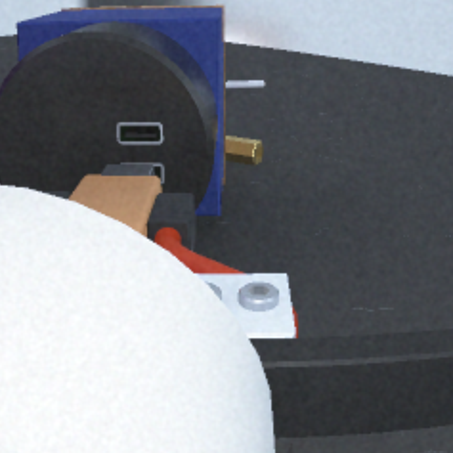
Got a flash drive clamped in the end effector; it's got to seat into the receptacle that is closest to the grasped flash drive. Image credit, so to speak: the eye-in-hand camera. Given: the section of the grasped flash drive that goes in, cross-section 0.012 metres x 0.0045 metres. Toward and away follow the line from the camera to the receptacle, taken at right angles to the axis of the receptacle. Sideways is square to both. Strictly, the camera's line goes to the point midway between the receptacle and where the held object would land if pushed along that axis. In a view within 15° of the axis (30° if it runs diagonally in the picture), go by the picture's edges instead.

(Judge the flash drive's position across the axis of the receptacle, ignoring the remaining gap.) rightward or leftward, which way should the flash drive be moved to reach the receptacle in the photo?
leftward

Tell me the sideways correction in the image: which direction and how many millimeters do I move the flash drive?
Left, 3.0 mm
